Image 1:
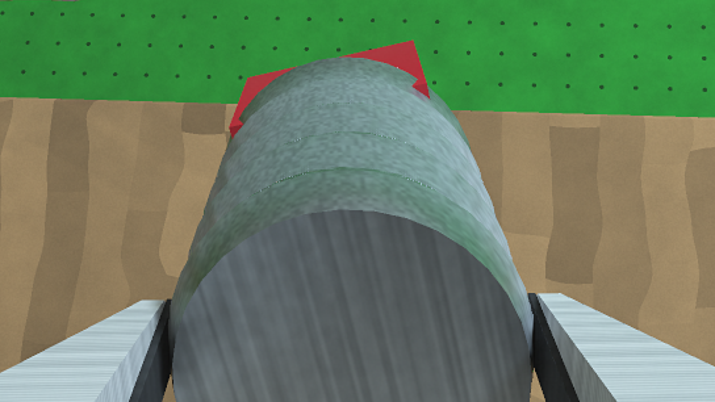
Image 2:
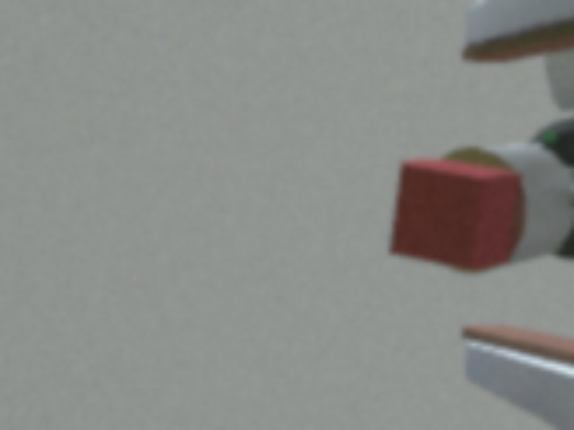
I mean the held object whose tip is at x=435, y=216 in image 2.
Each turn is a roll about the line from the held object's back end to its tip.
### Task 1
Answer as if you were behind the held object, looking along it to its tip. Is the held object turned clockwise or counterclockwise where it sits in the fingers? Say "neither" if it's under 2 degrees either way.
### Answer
counterclockwise

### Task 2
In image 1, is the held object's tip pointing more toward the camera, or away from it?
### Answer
away
